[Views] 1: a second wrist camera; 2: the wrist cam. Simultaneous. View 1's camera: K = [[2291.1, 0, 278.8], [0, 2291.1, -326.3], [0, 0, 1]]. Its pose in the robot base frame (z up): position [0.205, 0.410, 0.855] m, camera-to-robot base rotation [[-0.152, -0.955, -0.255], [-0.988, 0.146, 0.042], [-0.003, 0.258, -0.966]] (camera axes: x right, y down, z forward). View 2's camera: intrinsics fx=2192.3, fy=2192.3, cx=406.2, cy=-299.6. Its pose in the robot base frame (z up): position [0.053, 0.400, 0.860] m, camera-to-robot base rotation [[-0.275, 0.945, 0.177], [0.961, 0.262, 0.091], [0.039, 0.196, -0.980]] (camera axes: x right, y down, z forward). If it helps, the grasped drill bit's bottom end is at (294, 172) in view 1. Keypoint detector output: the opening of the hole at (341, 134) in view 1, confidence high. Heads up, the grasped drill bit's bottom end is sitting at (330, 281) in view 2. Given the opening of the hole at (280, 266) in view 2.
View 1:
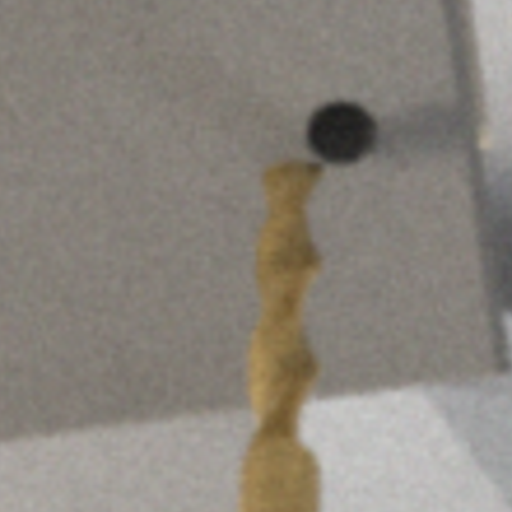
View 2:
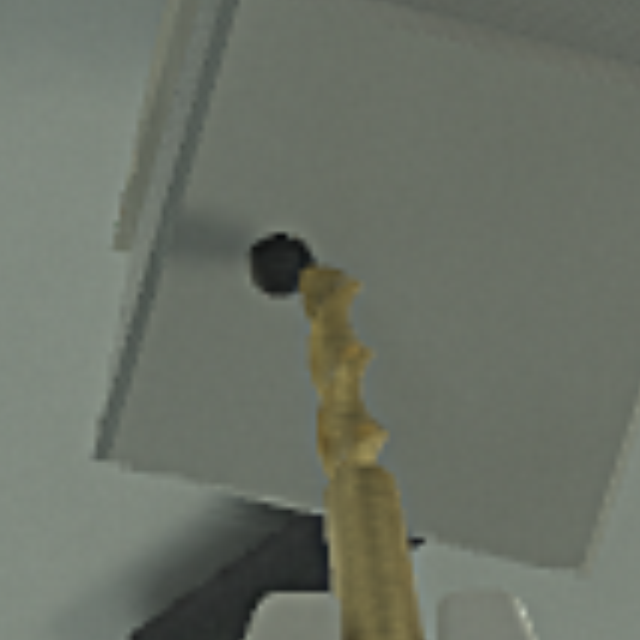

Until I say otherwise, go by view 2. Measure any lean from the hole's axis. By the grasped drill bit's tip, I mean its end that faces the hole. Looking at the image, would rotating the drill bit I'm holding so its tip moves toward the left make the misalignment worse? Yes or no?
Yes
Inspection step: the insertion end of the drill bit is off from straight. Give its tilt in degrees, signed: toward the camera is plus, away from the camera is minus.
-3°
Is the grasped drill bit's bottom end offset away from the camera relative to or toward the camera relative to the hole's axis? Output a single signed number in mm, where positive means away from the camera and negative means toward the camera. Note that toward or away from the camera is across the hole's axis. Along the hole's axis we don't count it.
-0.1
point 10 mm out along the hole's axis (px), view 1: (345, 199)
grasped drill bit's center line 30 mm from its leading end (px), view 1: (282, 434)
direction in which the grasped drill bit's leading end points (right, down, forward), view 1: [0.03, -0.32, 0.95]
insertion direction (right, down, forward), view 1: [0.00, -0.26, 0.97]
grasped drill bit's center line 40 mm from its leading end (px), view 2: (369, 553)
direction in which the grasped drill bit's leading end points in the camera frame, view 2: [-0.09, -0.14, 0.99]
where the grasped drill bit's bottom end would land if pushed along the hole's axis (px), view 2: (330, 264)
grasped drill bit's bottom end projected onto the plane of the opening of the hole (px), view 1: (294, 155)
